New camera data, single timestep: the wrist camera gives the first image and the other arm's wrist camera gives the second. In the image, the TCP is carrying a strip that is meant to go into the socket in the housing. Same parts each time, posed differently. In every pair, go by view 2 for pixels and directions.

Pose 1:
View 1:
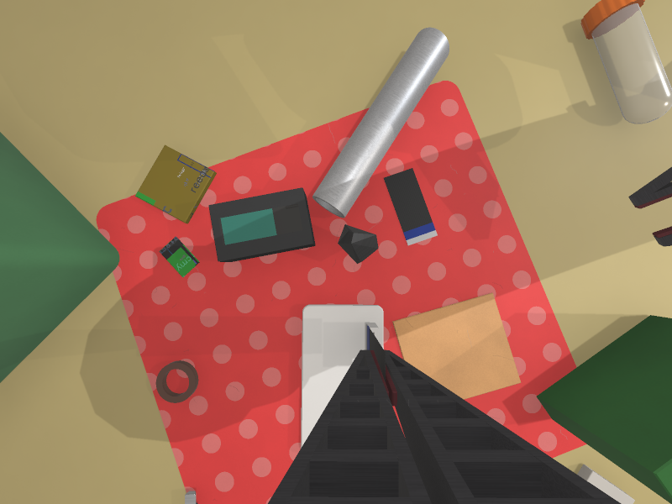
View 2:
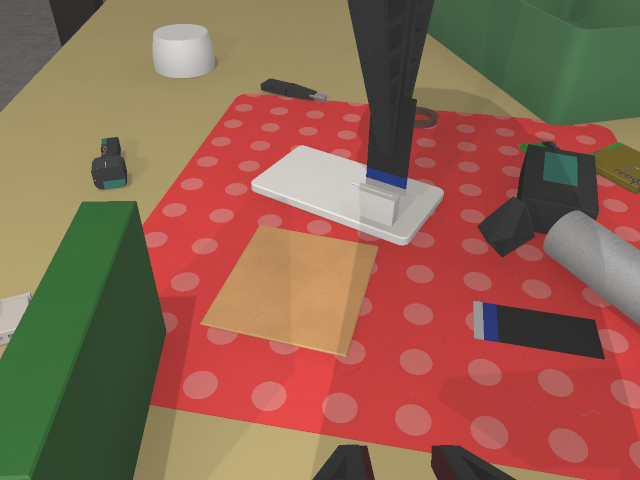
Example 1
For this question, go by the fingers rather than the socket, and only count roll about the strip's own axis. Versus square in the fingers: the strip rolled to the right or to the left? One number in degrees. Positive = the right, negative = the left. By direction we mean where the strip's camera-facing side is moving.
0
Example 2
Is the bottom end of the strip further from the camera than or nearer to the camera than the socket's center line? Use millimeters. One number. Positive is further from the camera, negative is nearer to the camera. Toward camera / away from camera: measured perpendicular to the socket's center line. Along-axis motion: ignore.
1.5
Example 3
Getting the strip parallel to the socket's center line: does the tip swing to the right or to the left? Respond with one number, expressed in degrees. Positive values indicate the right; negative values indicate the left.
-1
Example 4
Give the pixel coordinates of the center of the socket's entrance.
[372, 190]
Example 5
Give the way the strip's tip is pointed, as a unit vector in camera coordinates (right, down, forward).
[0.00, 0.77, 0.64]

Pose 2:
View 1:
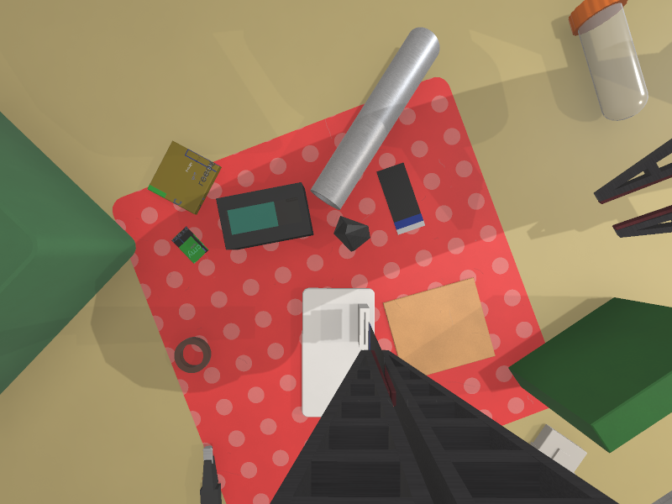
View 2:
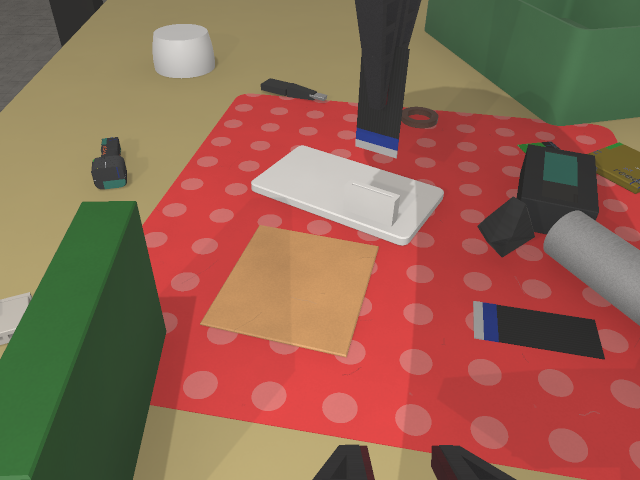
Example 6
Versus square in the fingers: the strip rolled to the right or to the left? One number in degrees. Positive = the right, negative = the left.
0
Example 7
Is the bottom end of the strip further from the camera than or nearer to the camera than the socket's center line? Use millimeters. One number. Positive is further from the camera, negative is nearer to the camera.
0.0
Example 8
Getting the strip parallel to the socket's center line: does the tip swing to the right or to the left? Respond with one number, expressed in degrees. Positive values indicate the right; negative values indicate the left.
0
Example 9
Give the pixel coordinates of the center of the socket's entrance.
[372, 190]
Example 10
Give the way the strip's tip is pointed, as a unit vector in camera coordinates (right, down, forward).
[-0.02, 0.79, 0.62]

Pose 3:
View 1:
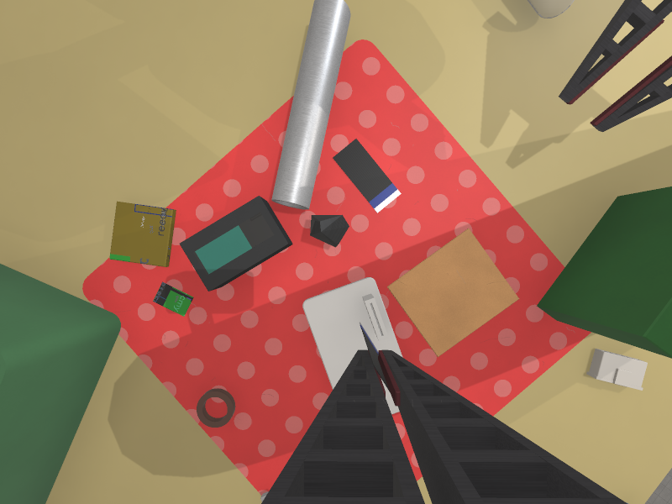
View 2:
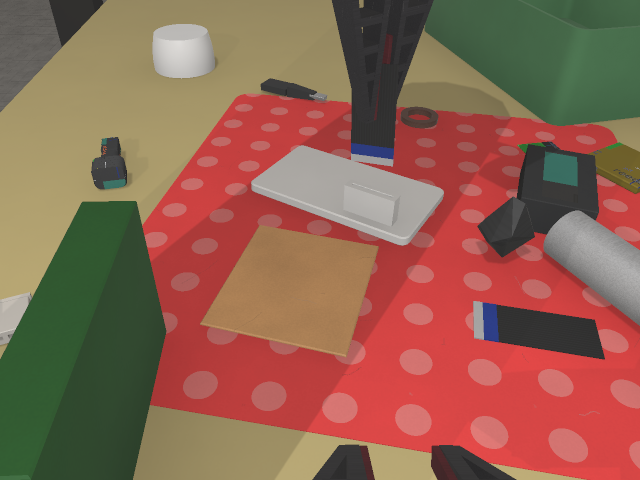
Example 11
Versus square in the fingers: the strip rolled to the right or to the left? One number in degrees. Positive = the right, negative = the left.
32
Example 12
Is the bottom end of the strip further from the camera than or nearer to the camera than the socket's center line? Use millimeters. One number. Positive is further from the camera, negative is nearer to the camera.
10.2
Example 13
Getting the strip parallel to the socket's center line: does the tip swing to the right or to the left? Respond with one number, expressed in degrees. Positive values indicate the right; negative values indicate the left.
-3
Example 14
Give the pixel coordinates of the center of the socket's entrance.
[372, 190]
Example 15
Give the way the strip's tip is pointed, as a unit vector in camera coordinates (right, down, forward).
[0.03, 0.80, 0.59]

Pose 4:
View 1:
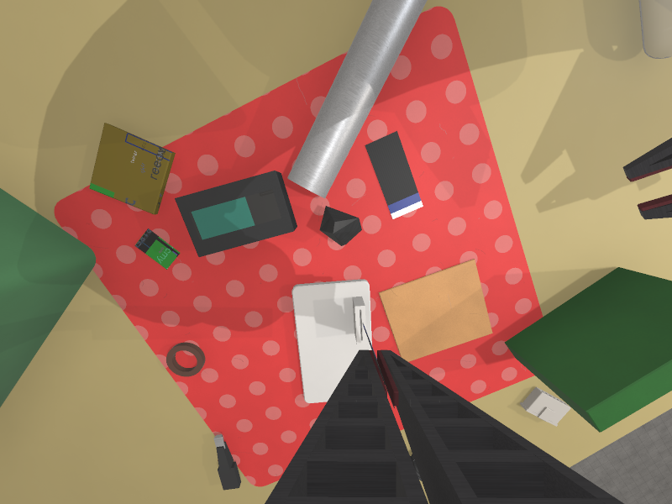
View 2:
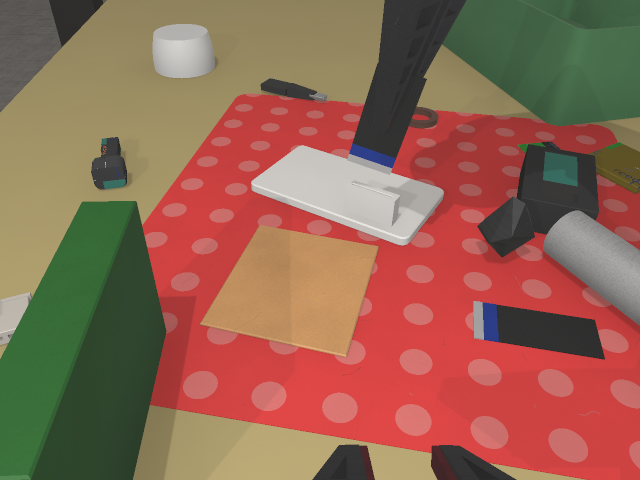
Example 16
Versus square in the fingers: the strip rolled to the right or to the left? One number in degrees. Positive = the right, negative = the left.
21
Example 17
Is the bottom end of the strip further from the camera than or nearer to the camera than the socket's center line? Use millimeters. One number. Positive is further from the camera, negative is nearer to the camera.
-2.1
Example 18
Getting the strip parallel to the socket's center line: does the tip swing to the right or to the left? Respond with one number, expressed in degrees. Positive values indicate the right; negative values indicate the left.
12
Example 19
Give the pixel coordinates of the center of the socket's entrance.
[372, 190]
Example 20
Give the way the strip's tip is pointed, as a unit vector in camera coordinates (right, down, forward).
[-0.22, 0.71, 0.67]
